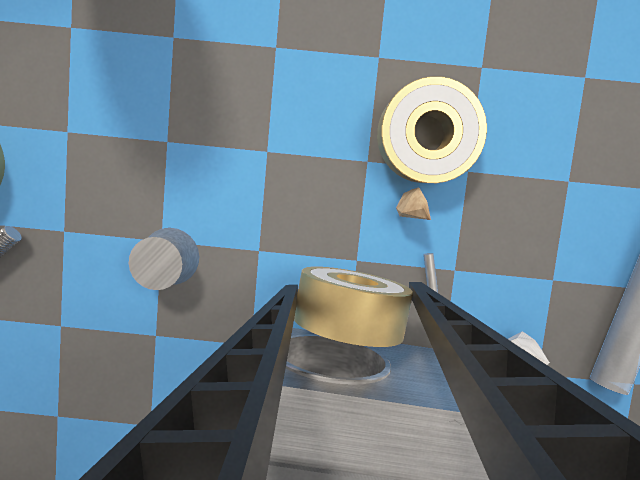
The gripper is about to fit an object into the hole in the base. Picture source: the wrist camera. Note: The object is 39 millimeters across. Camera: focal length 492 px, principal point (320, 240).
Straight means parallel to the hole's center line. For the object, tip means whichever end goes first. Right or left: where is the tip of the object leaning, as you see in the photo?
left

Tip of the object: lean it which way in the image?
Right

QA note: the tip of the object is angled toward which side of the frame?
Left

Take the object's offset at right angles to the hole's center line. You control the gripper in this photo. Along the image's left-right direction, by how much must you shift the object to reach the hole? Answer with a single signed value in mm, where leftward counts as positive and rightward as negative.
+4.2 mm

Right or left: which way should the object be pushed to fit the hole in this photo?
It should be pushed to the left.

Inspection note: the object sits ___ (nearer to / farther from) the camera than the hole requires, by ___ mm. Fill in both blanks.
Nearer to, 4.7 mm

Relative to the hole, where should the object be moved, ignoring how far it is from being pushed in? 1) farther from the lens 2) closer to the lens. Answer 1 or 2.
1
